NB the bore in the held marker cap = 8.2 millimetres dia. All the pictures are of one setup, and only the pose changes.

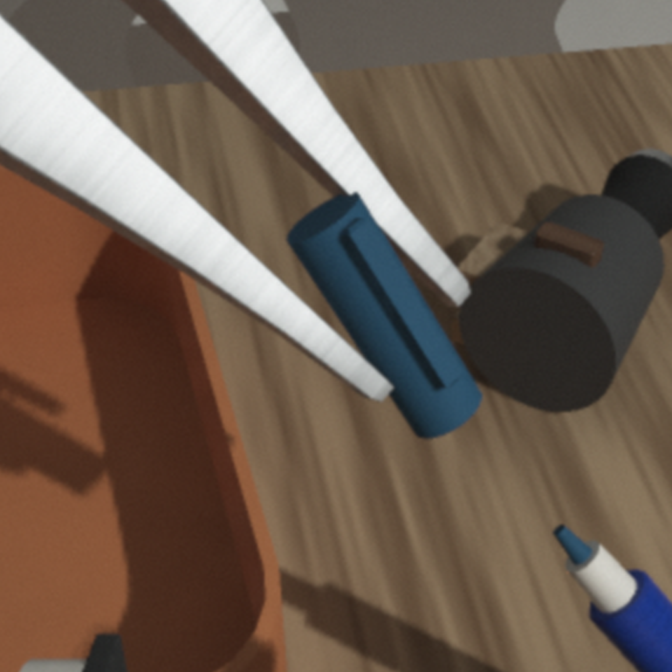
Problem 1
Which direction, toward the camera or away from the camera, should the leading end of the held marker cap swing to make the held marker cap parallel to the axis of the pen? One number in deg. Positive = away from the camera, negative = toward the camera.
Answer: -4
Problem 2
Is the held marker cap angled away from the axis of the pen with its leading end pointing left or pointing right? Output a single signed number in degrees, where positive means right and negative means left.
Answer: -8
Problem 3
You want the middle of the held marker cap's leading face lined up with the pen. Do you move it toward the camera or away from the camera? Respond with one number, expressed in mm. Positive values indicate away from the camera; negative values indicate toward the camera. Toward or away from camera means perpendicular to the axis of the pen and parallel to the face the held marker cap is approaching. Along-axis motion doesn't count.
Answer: -4
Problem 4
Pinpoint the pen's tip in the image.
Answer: [558, 529]

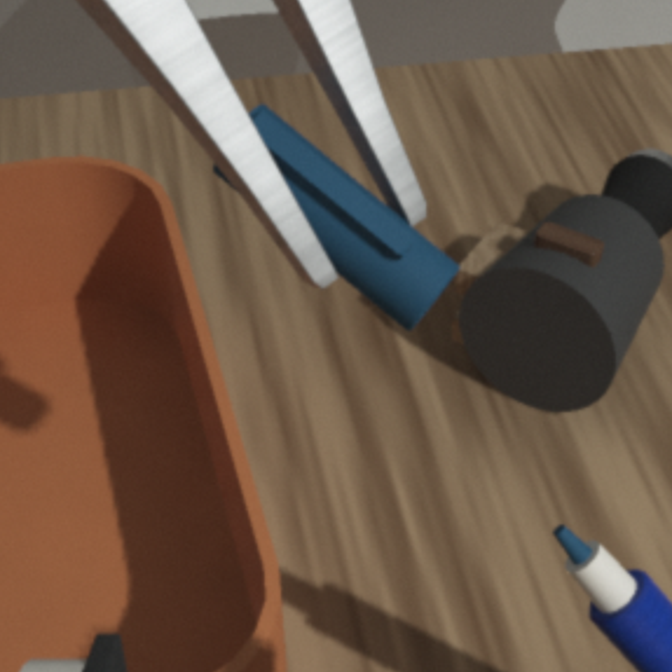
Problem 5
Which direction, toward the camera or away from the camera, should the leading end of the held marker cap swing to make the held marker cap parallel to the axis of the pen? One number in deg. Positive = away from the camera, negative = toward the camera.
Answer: 19
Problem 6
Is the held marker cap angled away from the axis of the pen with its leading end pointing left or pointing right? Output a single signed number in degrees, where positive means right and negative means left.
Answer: 10
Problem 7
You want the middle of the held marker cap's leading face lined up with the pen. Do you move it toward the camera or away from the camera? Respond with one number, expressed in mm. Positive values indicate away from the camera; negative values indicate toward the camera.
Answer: -2
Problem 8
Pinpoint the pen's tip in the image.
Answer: [558, 529]

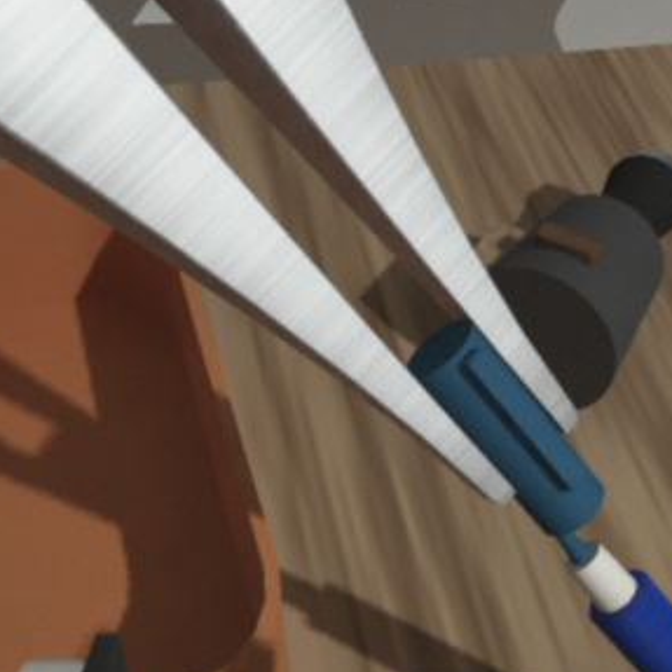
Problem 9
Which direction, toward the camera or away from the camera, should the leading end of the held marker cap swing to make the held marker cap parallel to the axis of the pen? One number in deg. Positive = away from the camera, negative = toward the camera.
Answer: -3
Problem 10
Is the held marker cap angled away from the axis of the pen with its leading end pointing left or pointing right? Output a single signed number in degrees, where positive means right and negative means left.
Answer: -1
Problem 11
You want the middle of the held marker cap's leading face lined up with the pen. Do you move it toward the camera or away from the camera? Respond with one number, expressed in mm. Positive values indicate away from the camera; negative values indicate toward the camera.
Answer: -1
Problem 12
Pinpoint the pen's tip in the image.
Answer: [558, 529]
